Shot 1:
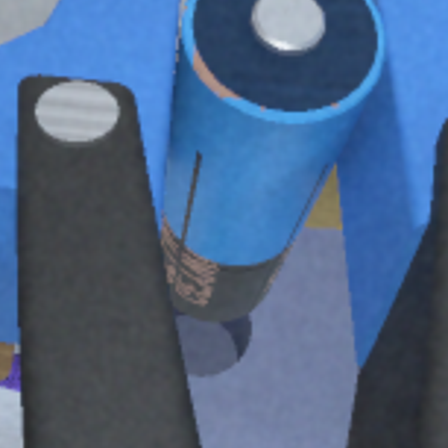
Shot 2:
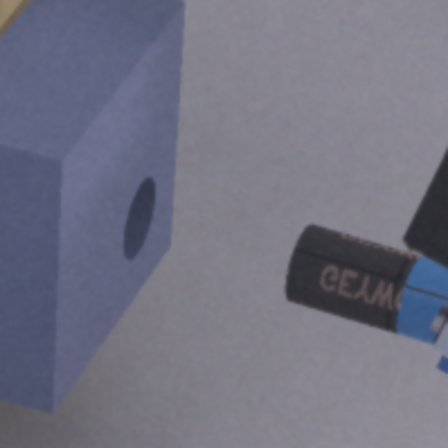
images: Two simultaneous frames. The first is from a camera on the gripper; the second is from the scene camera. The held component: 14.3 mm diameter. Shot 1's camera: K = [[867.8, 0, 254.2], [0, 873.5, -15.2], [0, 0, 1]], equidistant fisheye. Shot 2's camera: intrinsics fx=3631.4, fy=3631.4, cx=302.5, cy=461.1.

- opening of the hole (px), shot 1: [200, 326]
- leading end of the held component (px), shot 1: [214, 265]
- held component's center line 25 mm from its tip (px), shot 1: [240, 179]
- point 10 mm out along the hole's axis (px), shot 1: [205, 310]
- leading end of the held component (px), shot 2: [298, 262]
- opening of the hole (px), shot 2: [139, 218]
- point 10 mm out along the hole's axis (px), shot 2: [191, 232]
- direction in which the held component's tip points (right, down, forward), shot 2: [-0.93, -0.29, 0.23]
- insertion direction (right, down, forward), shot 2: [-0.94, -0.27, 0.22]
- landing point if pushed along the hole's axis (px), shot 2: [140, 219]
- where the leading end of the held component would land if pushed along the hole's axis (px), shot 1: [198, 324]
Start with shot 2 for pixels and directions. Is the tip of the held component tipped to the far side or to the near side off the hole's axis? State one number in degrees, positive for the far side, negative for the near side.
0
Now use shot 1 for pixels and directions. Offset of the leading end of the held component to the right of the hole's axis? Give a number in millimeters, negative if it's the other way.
-0.3
